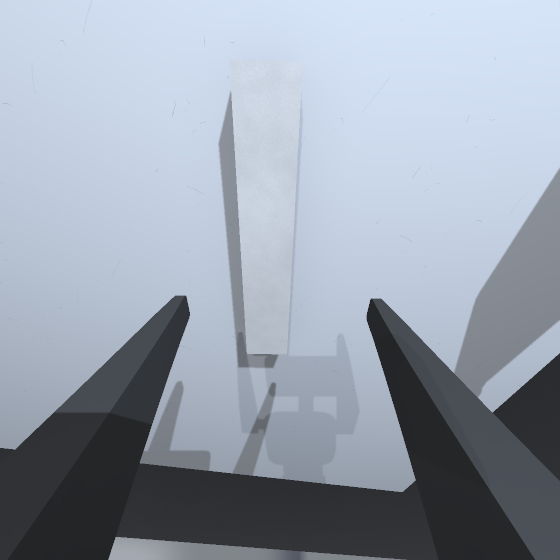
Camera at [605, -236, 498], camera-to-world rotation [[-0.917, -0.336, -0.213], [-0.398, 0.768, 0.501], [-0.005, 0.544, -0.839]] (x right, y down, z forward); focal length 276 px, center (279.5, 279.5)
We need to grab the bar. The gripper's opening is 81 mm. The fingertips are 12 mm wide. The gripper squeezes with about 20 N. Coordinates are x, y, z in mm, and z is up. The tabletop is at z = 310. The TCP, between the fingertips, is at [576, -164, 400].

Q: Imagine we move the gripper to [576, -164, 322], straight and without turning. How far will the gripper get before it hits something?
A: All the way

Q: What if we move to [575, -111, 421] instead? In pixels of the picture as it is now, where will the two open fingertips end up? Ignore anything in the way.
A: [151, 411] and [319, 413]

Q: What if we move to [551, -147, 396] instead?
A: [229, 338] and [387, 340]

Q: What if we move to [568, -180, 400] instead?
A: [214, 283] and [403, 286]

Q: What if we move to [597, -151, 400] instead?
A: [133, 310] and [311, 313]
